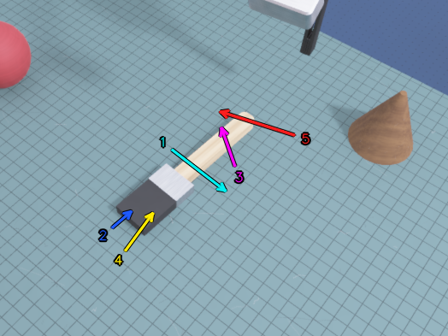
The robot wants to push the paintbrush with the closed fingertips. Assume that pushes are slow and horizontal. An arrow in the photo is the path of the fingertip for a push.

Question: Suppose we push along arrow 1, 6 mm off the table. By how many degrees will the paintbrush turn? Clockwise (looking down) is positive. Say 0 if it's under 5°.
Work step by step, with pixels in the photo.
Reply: The push goes from [172, 149] to [225, 190].
In the photo, it goes mostly right.
The center of mass is at [183, 175].
The push's line passes above the center of mass.
Pushing right, above the center of mass, turns it clockwise.
Answer: 39
